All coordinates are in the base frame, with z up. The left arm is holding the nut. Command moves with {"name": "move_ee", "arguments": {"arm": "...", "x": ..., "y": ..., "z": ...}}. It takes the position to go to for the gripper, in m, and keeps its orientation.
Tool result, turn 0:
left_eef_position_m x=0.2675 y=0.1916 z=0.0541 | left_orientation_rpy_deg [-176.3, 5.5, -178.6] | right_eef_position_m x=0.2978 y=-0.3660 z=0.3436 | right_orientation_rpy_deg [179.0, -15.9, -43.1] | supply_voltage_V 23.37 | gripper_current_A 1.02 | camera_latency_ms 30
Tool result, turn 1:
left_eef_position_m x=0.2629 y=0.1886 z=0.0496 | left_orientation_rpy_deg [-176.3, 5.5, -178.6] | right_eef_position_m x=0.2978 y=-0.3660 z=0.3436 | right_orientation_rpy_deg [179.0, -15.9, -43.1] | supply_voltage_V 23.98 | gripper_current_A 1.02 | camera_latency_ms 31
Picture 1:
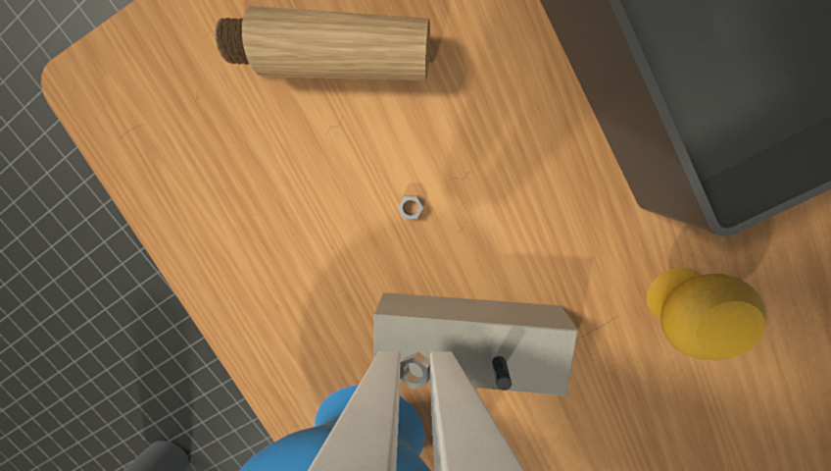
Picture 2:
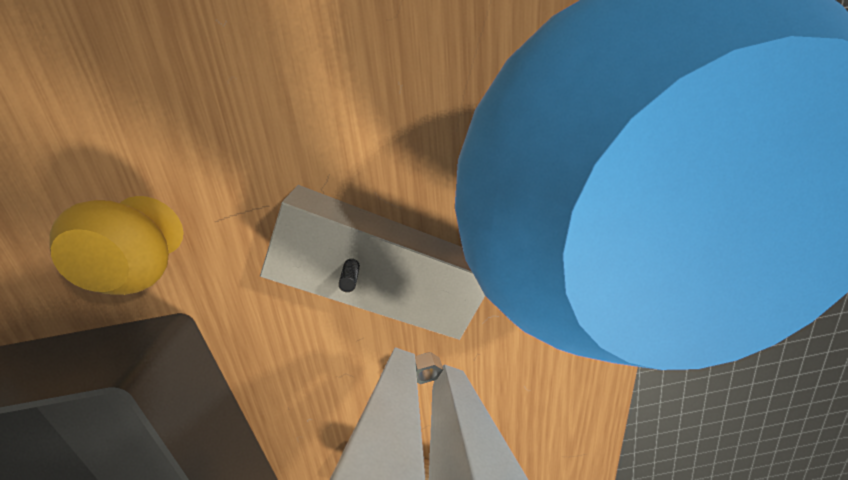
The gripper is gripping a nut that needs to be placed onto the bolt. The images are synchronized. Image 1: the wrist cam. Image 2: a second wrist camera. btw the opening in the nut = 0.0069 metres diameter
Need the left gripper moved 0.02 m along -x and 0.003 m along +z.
{"name": "move_ee", "arguments": {"arm": "left", "x": 0.2429, "y": 0.1886, "z": 0.0526}}
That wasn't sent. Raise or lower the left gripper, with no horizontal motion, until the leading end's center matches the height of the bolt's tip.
{"name": "move_ee", "arguments": {"arm": "left", "x": 0.2629, "y": 0.1886, "z": 0.0384}}
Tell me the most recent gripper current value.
1.02 A
